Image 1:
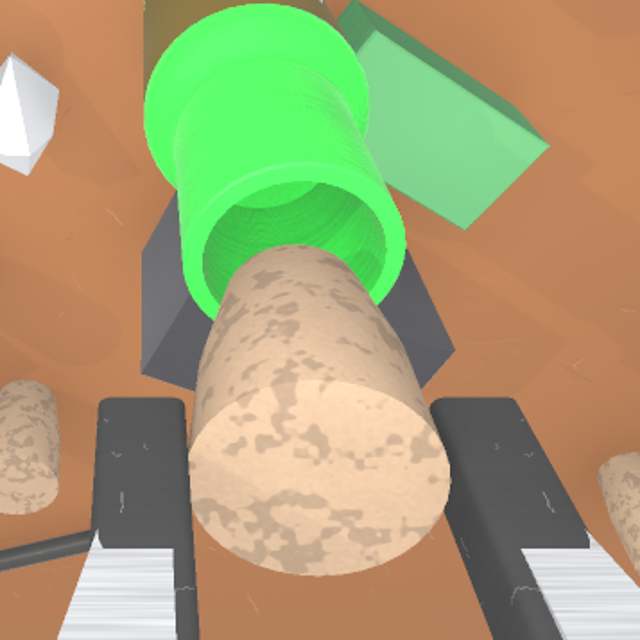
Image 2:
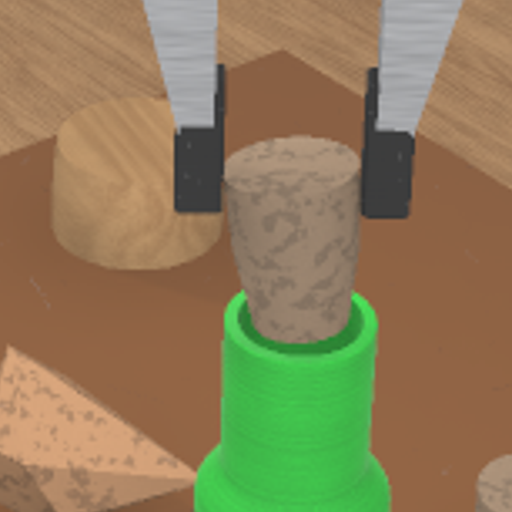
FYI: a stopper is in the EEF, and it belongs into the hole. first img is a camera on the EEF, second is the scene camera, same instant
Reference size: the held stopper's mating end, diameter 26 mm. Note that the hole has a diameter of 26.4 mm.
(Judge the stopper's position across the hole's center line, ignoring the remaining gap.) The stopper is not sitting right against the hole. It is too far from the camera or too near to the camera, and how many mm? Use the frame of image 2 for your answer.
Too near to the camera, by 5 mm.
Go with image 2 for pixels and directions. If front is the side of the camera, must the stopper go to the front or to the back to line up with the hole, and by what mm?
To the back, 5 mm.
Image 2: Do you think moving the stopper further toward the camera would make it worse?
Yes
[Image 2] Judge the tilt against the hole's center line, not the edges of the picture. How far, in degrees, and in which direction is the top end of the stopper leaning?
6° to the left
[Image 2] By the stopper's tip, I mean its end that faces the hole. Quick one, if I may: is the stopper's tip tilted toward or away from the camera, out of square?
Toward
